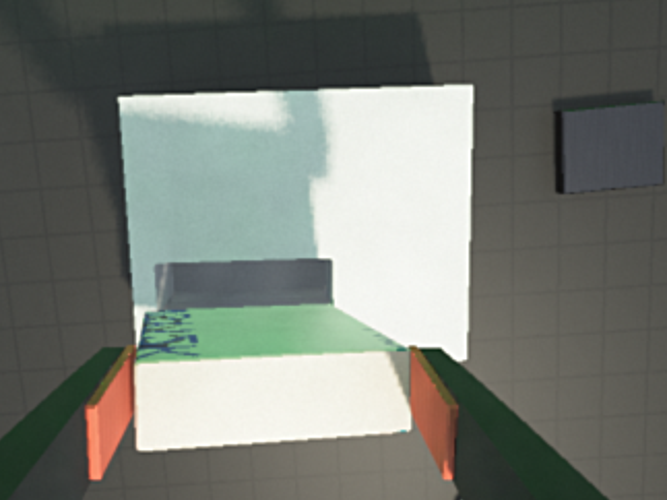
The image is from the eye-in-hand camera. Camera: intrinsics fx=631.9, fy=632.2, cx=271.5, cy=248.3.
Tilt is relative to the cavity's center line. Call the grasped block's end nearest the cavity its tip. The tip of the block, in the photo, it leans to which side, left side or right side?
left
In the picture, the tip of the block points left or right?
left
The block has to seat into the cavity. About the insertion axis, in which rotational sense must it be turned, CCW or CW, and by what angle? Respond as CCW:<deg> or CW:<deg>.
CCW:1.9
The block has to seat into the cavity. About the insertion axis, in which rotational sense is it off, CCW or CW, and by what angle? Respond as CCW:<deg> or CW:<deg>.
CW:1.9
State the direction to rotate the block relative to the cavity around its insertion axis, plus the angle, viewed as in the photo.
counterclockwise, 1.9°
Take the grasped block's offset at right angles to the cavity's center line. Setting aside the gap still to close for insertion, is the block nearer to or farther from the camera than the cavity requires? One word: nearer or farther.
farther
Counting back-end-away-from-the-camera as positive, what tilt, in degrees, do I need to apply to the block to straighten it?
8.0 degrees
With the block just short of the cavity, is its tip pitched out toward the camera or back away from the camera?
Back away from the camera
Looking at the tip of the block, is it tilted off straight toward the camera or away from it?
Away
